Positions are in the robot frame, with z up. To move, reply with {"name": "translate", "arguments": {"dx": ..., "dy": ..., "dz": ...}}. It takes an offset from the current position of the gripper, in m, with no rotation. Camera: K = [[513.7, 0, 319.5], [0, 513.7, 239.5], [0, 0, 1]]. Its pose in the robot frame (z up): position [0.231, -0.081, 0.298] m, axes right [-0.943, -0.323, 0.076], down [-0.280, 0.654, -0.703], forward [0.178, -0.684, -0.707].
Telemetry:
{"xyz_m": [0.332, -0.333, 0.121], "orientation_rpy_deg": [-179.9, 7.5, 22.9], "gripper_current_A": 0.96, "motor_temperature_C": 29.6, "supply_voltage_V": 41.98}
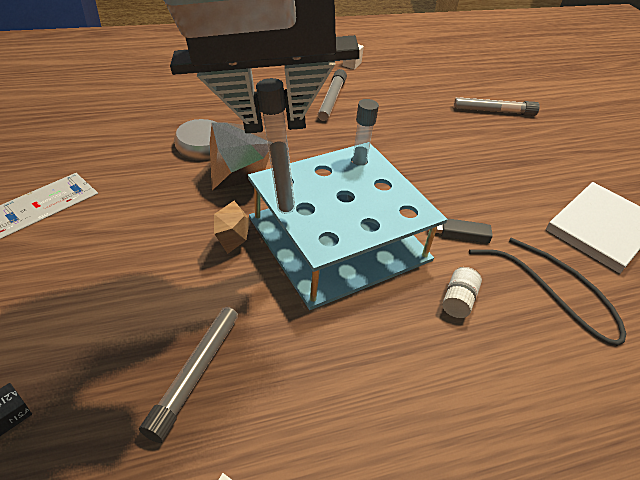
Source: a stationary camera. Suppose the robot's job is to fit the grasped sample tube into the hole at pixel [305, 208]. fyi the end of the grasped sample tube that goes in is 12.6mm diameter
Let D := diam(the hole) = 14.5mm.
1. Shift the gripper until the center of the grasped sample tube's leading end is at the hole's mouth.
{"name": "translate", "arguments": {"dx": -0.008, "dy": -0.018, "dz": -0.013}}

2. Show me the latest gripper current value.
0.96 A
